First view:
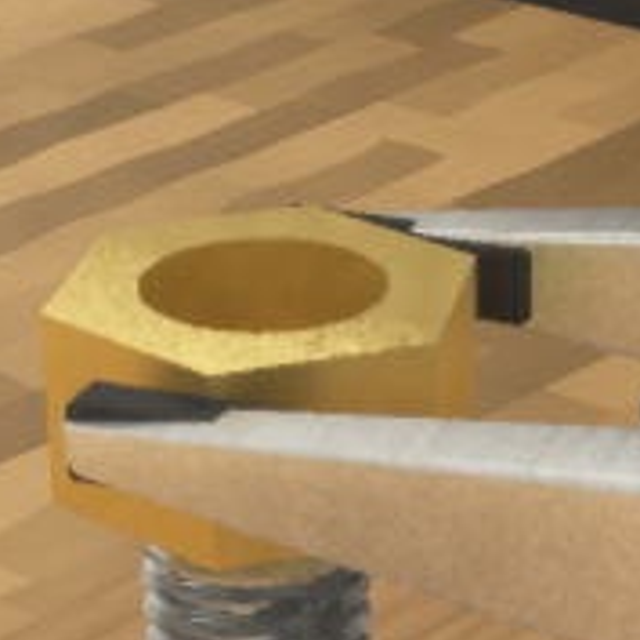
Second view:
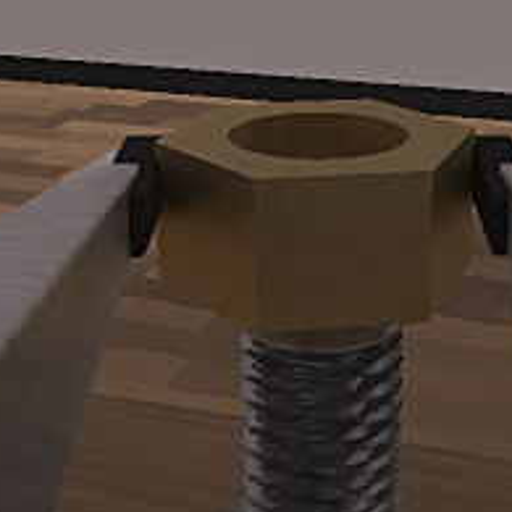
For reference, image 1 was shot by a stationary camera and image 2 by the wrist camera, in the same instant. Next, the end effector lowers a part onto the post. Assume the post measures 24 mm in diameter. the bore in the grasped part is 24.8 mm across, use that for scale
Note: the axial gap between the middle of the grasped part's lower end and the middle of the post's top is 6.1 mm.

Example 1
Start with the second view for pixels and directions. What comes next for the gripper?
Move the part 2 mm away from the viewer. Then slide it straight on.
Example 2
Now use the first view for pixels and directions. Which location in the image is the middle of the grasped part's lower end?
(268, 472)
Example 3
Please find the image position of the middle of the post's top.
(256, 522)
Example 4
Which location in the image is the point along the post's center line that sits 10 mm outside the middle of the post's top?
(253, 433)
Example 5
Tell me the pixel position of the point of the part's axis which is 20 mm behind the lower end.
(263, 287)
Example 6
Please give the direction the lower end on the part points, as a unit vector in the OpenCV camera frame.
[-0.01, 0.90, 0.45]
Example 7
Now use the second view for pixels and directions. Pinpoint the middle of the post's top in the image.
(321, 310)
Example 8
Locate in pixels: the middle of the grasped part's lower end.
(318, 274)
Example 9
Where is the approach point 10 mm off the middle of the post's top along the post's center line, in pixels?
(321, 244)
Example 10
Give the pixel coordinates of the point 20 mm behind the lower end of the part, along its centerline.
(318, 137)
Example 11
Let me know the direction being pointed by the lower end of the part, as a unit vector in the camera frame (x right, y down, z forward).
[0.00, 0.97, 0.26]
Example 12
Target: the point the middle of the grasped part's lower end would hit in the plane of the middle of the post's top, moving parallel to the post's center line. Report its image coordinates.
(318, 314)
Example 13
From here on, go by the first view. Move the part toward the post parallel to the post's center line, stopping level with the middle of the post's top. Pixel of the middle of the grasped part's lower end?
(269, 526)
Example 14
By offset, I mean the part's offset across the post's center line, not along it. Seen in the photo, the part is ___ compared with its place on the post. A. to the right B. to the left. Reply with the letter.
A
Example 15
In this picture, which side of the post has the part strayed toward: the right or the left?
It has strayed toward the right.
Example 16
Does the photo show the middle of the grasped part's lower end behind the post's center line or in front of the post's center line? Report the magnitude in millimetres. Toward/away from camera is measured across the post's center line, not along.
In front, 1 mm
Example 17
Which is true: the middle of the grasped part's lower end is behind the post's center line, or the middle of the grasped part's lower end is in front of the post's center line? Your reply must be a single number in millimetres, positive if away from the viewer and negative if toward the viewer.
-1
